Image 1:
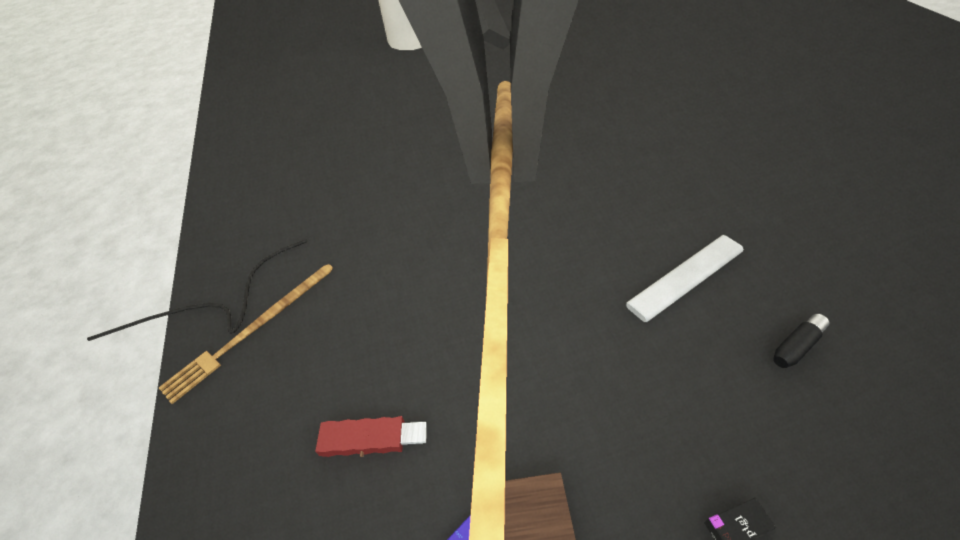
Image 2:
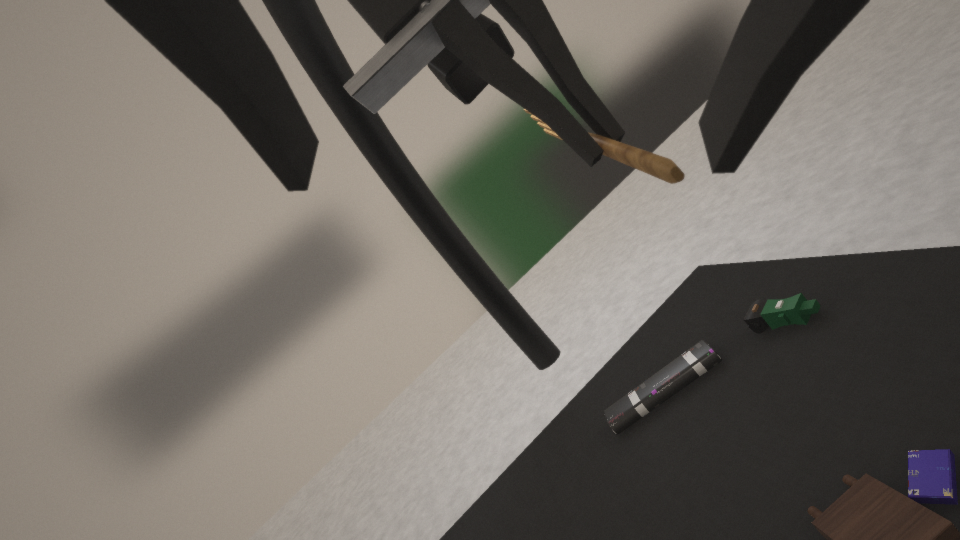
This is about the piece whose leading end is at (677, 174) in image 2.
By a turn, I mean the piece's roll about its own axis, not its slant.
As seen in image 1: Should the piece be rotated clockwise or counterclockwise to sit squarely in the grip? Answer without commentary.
counterclockwise
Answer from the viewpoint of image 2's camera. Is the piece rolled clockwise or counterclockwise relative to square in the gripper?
counterclockwise
